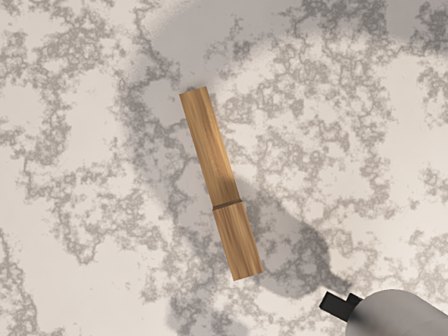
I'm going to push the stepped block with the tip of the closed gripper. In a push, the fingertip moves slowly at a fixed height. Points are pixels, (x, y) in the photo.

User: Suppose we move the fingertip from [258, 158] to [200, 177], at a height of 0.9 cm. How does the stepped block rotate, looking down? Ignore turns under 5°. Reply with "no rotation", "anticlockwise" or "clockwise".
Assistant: anticlockwise
